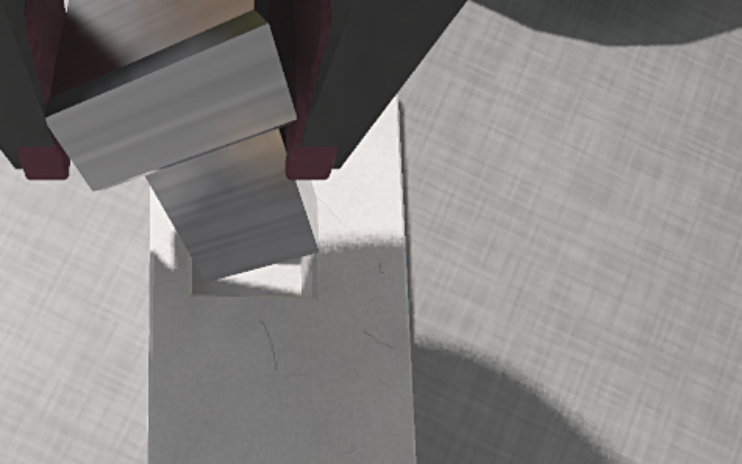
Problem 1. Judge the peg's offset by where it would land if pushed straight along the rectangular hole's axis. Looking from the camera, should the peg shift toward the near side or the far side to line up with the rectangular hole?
Far side
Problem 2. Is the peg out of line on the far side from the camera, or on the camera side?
On the camera side, 1.7 mm.
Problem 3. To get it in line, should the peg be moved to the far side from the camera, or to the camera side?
To the far side from the camera, 1.7 mm.
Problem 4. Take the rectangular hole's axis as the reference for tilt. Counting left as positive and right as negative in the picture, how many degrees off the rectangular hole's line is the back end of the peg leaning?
32°
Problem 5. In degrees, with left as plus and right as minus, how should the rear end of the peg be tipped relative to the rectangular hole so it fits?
-32°
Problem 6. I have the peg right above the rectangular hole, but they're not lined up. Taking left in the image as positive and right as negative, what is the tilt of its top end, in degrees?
32°
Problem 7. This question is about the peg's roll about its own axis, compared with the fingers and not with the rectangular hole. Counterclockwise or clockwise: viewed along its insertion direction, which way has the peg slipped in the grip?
It has slipped clockwise in the grip.
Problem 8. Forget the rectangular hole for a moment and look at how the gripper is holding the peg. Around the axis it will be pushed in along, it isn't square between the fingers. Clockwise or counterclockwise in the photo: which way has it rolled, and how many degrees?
clockwise, 4 degrees
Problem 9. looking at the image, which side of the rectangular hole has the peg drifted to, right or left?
right
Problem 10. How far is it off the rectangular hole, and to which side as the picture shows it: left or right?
0.7 mm to the right
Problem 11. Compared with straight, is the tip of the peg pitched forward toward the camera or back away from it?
The tip is pitched forward toward the camera.
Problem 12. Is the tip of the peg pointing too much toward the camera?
Yes
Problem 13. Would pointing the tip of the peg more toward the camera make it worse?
Yes
